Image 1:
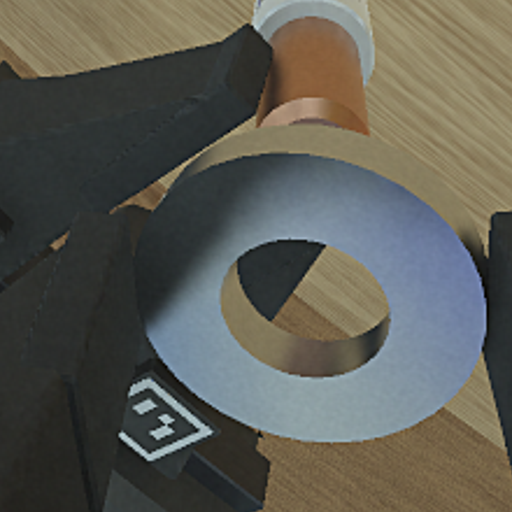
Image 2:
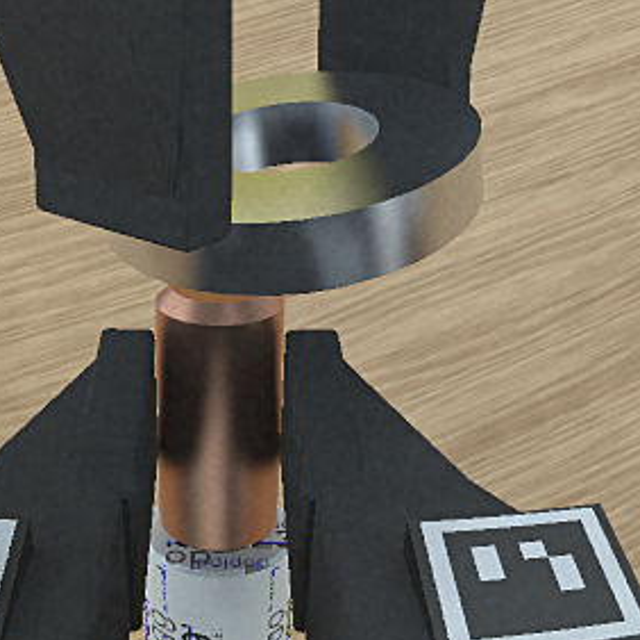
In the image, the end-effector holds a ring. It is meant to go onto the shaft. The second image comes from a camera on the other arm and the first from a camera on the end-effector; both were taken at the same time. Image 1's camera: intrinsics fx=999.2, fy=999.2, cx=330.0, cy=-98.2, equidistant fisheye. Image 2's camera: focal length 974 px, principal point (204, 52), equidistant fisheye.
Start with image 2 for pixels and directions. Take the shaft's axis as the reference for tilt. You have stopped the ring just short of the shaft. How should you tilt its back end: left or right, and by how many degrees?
Right, 7°
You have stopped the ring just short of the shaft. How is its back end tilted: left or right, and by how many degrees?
Left, 7°
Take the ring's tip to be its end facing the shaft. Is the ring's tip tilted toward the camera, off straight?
No.
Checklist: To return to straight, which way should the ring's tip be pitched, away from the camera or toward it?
The tip should be pitched 9° toward the camera.
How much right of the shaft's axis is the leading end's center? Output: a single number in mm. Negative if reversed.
8.5
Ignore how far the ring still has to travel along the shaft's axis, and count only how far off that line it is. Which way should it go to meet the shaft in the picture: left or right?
Left
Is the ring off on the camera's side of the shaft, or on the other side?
the camera's side
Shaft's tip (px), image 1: (312, 158)
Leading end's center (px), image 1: (316, 276)
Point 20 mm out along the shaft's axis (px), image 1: (313, 237)
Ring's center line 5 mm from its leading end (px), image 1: (308, 298)
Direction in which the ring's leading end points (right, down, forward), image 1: [0.18, -0.21, 0.96]
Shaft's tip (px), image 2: (220, 285)
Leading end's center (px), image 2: (293, 199)
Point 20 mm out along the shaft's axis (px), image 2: (220, 126)
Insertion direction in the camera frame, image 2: [0.00, 0.99, 0.13]
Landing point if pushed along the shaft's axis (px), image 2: (290, 303)
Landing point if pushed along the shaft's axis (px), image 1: (315, 224)
